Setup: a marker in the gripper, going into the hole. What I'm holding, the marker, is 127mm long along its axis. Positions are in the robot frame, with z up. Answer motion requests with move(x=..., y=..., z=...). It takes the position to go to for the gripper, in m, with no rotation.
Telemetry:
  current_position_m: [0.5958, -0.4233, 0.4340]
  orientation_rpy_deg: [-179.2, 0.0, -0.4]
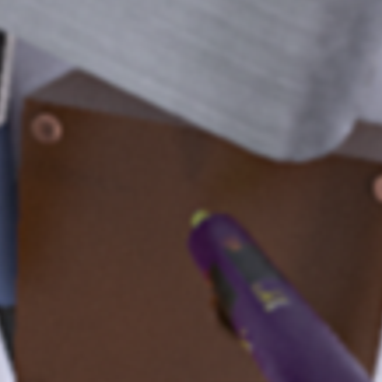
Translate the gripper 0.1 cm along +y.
move(x=0.5958, y=-0.4223, z=0.4340)
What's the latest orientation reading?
[-179.2, 0.0, -0.4]
